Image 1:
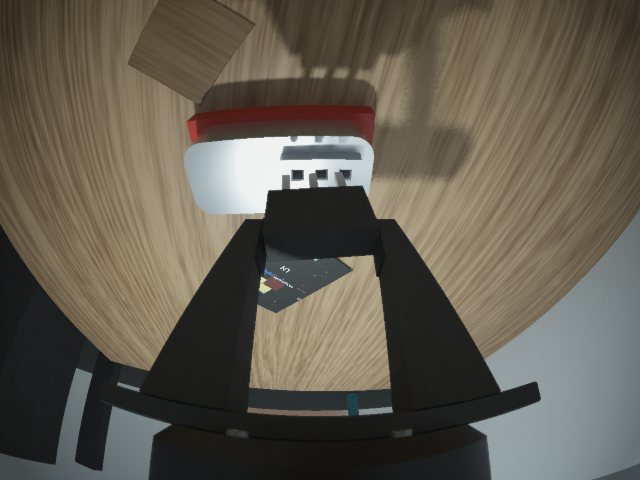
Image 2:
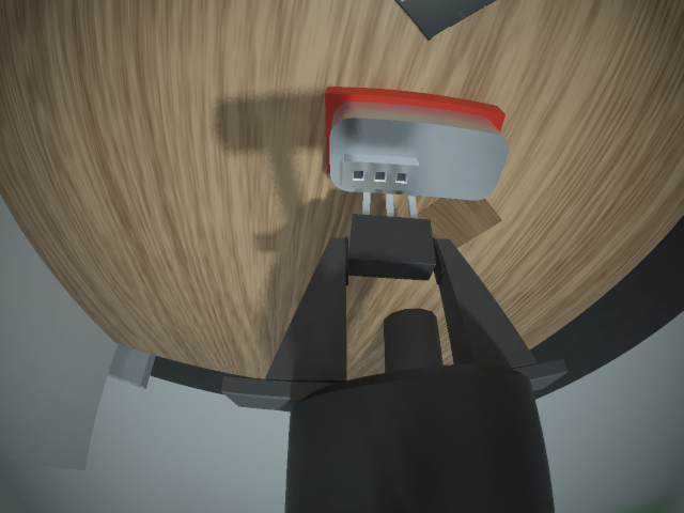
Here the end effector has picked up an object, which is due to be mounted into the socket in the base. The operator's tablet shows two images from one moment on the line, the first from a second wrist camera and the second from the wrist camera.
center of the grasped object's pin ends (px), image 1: [312, 176]
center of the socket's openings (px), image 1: [321, 174]
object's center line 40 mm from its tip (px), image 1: [320, 231]
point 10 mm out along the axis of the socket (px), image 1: [322, 185]
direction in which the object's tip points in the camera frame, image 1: [-0.09, -0.65, 0.75]
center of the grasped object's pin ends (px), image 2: [389, 196]
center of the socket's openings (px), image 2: [380, 176]
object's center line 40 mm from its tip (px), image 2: [390, 256]
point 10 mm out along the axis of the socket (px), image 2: [381, 187]
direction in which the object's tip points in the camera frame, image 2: [0.09, -0.80, 0.59]
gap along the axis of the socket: 10.4 mm
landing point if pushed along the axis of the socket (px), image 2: [387, 185]
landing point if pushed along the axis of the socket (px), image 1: [312, 165]
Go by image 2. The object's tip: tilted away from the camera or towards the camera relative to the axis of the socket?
towards
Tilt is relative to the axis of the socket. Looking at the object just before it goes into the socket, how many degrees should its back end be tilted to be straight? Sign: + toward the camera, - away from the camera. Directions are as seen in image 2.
+3°
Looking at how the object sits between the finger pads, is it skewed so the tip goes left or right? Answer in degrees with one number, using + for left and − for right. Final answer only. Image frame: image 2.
-5
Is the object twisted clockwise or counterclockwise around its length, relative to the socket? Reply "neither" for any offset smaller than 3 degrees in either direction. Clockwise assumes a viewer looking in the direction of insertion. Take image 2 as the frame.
neither
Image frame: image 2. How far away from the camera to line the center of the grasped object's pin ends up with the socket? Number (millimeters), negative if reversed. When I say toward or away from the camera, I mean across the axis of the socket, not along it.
-6.3
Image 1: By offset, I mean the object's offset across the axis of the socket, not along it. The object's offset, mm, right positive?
-4.4 mm
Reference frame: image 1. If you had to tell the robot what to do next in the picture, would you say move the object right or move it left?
I'd say move it right.
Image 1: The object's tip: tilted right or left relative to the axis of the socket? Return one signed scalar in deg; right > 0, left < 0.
-3
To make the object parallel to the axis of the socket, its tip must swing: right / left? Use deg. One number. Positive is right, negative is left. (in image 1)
+3
